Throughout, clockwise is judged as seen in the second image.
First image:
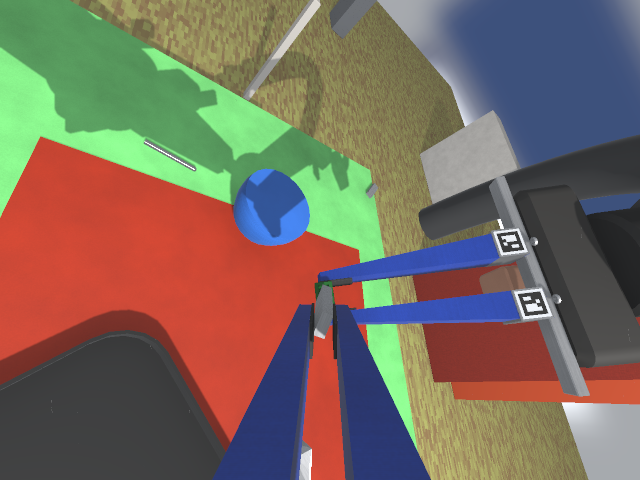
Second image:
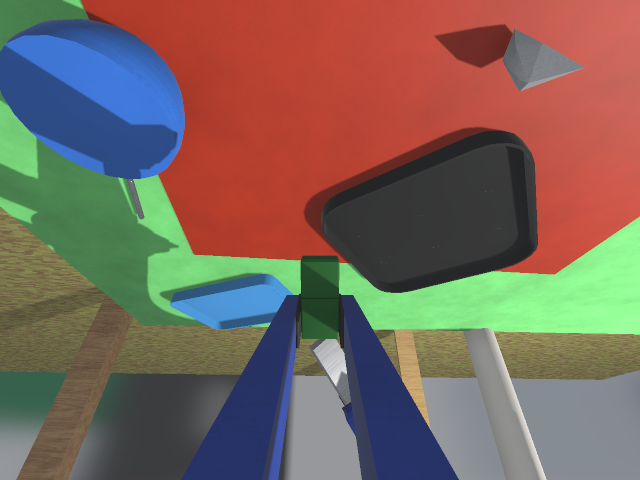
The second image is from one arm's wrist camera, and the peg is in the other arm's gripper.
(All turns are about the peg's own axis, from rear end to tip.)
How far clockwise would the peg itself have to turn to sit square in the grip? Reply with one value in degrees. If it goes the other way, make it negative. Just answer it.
20.3

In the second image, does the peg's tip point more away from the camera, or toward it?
Toward
